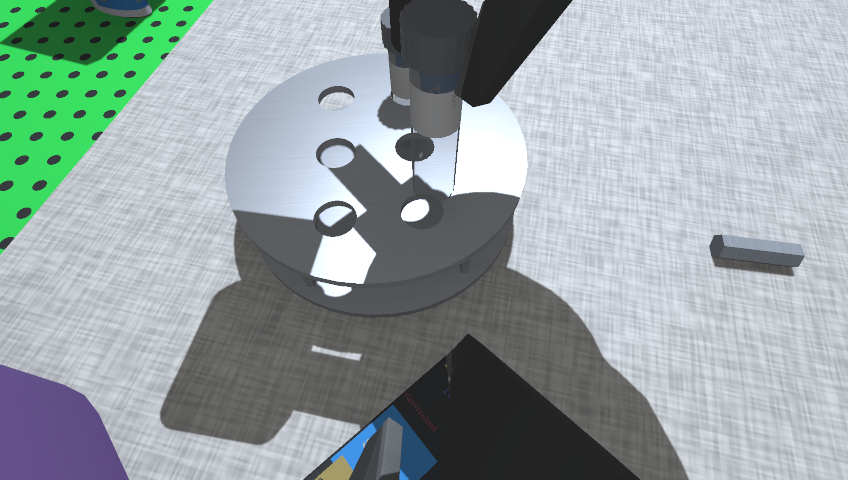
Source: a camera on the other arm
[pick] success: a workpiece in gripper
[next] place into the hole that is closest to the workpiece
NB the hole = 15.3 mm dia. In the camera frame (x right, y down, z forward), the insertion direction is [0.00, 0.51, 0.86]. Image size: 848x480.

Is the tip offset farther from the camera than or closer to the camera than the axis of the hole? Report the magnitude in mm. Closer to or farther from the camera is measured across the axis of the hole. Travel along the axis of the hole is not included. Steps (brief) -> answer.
Tip at [433, 187], hole at [422, 211]
Gap along the axis ≈ 6.4 mm
Pushed straight in, it lands at [433, 198]
Its miss has a component of 12.6 px farther from the camera
Scale that way ≈ 2.29 px/mm
Offset = 12.6 / 2.29 = 5.5 mm
=> Farther, 5.5 mm
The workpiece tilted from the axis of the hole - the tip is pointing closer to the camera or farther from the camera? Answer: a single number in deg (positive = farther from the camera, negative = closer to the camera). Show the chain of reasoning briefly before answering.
If it were straight, the workpiece would be seen about 38° from end-on
It's seen about 40° from end-on
Its back end leans 40 - 38 = 2° farther from the camera, so its tip points closer to the camera
=> -2
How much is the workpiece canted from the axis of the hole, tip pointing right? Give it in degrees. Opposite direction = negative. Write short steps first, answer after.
Tip at [433, 187]
50 mm back along its center line: [437, 58]
If it were straight, that would be at [436, 63]
The difference has a component of 0.8 px right
At about 4.0 px/mm, that's 0.8 / 4.0 = 0.2 mm
Its back end leans asin(0.2 / 50) = 0° that way
=> 0
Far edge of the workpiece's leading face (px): [433, 173]
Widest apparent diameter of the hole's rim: 43 px
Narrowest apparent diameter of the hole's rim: 35 px
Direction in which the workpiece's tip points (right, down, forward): [0.00, 0.55, 0.84]
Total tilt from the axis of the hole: 2°
